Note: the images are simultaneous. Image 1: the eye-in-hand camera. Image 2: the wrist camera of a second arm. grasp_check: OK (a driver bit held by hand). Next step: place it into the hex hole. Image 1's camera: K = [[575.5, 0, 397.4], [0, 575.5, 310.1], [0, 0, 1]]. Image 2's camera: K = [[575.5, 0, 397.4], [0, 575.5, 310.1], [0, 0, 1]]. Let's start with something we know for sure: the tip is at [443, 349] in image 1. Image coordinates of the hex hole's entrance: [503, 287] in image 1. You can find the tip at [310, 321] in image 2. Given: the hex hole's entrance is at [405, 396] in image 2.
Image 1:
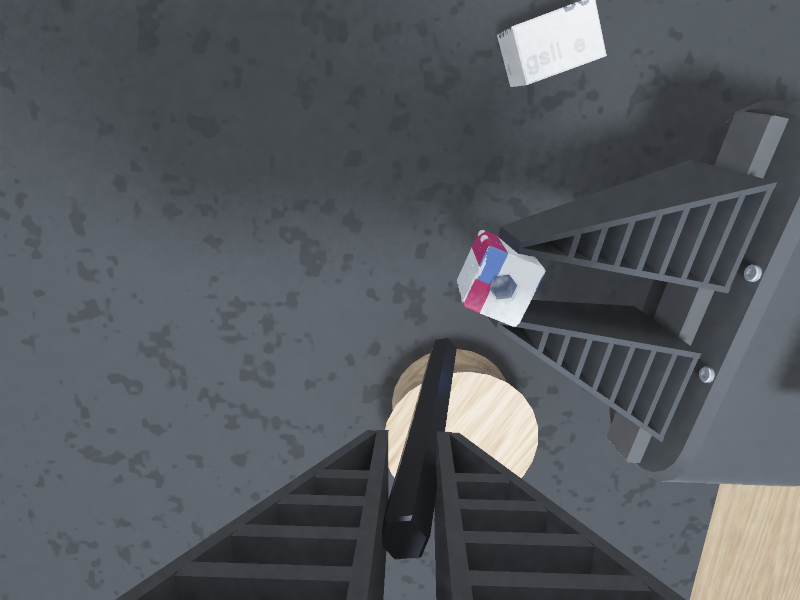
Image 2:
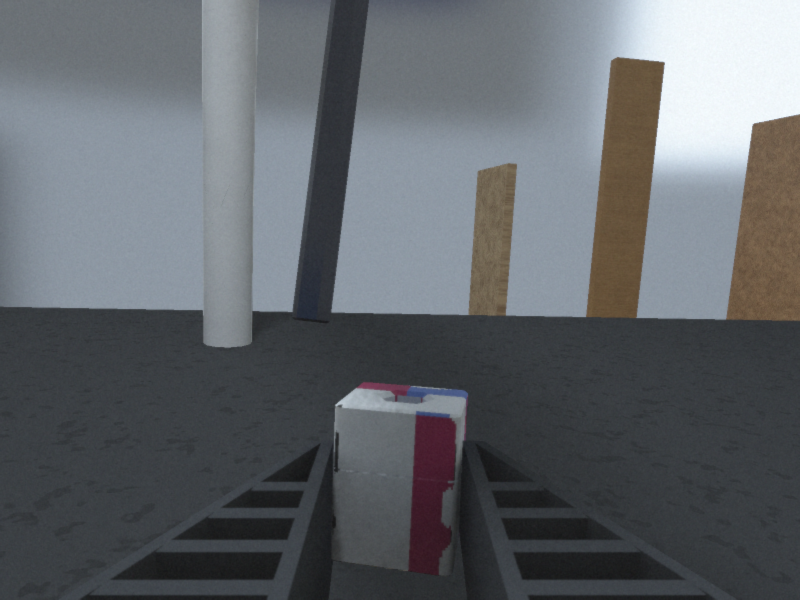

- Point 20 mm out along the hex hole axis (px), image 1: [514, 311]
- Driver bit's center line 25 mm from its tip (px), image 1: [436, 381]
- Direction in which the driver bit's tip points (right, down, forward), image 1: [0.14, -0.23, 0.96]
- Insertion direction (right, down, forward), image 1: [0.03, -0.32, 0.95]
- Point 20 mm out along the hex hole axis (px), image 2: [411, 270]
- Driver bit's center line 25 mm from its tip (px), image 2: [327, 185]
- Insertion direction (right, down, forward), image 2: [-0.04, 1.00, 0.08]
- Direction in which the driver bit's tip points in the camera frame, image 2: [-0.12, 0.99, -0.04]
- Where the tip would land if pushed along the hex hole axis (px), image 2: [308, 375]
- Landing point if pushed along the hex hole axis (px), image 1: [442, 335]
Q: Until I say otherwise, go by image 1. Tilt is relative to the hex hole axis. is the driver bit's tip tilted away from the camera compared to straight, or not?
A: yes
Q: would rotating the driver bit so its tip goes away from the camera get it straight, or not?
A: no
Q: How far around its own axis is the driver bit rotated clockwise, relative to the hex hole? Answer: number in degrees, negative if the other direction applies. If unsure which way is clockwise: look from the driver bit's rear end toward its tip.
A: -3.8
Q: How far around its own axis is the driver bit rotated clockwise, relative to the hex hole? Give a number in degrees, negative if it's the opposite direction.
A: -3.8
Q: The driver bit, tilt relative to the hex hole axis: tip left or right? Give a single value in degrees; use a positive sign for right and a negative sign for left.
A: 4.3
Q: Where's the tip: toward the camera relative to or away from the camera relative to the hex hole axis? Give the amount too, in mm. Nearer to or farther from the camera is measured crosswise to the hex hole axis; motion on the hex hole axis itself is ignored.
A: 9.2 mm away
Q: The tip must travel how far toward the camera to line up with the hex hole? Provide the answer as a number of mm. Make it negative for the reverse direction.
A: 9.2
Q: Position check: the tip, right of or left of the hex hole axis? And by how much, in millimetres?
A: 20.0 mm left
